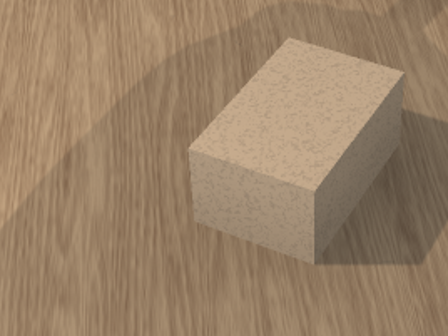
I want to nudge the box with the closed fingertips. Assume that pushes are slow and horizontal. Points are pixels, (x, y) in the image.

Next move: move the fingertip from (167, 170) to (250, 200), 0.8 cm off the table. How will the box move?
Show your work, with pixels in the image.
In the image, it goes mostly right.
The center of mass is at (300, 145). Projected to the push's height, it's at (300, 165).
The push's line passes below the center of mass.
Pushing right, below the center of mass, turns it counterclockwise.
Answer: It slides, and turns counterclockwise by about 25° (seen from above).
